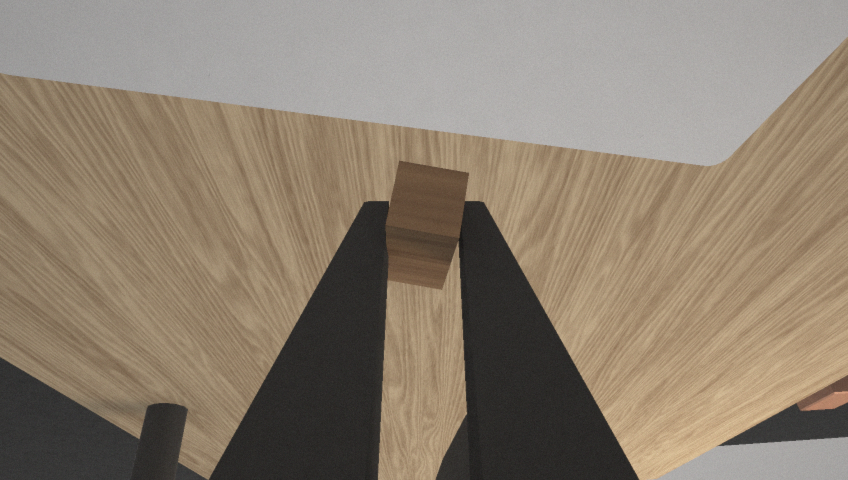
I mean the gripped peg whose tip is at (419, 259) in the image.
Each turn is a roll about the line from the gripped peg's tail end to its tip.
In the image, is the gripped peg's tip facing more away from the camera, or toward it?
Away
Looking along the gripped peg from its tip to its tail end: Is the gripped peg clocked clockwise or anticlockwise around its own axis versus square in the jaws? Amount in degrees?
10° anticlockwise
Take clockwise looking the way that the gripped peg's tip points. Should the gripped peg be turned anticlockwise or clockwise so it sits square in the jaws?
Anticlockwise
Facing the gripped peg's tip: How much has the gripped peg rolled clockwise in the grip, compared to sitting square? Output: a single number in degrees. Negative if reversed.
-10
